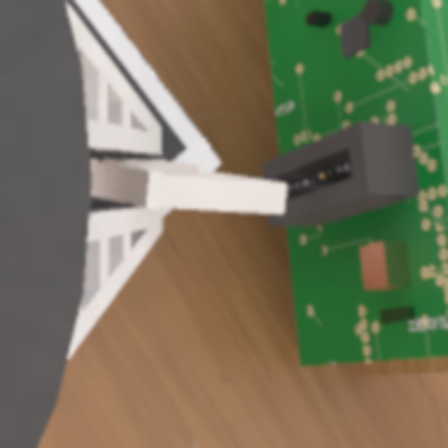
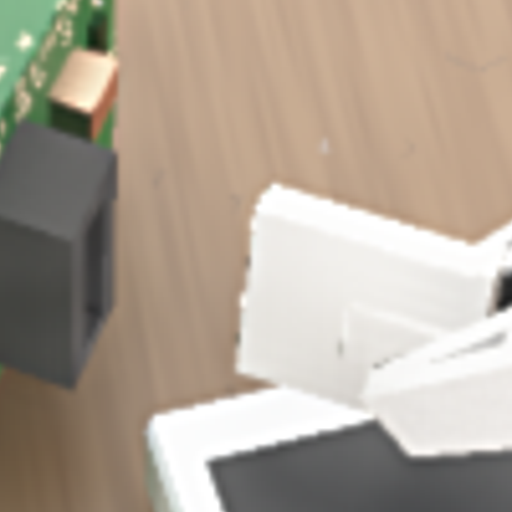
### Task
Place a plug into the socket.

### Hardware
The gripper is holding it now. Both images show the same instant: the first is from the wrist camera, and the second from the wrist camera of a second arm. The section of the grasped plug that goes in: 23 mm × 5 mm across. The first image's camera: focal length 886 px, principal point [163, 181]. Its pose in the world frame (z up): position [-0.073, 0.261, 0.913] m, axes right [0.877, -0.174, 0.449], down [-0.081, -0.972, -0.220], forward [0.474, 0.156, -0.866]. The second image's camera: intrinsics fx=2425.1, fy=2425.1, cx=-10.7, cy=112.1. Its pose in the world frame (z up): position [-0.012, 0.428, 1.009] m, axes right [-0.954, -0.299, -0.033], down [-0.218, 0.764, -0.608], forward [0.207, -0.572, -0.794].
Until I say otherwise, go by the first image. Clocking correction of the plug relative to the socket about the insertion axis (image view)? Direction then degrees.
CCW 17.8 deg
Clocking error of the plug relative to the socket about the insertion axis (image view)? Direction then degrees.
CW 17.8 deg
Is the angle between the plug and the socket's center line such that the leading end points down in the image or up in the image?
down
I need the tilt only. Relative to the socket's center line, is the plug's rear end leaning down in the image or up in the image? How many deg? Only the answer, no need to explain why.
up, 1.7°
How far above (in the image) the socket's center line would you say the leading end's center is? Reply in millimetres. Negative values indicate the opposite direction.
-3.1
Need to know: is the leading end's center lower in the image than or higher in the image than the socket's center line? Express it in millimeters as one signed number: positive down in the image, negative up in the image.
3.1
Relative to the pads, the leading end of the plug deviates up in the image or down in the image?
down
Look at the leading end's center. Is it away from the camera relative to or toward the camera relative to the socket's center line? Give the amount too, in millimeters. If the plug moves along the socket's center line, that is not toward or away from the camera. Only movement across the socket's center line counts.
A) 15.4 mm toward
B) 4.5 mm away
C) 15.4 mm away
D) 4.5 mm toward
D
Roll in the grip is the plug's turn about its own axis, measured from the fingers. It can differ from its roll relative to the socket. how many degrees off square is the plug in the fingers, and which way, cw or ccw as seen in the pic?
5.3° cw
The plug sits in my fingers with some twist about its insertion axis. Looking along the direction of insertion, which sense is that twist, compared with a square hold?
Clockwise
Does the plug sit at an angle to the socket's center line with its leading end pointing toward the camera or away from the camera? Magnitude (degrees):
away, 3.3°
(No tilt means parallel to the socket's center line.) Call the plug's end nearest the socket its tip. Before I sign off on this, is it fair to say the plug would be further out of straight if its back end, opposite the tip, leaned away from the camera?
No
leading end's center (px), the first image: [245, 191]
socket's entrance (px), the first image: [310, 177]
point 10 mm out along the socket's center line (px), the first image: [265, 175]
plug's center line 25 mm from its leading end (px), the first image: [116, 182]
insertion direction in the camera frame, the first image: [0.89, 0.04, 0.45]
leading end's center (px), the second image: [251, 278]
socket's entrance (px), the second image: [94, 275]
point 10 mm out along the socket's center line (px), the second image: [177, 304]
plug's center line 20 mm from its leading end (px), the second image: [427, 335]
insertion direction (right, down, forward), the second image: [-0.91, -0.31, 0.27]
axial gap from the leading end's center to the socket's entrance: 17.0 mm
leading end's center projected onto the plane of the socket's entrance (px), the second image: [108, 229]
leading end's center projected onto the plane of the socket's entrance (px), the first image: [325, 194]
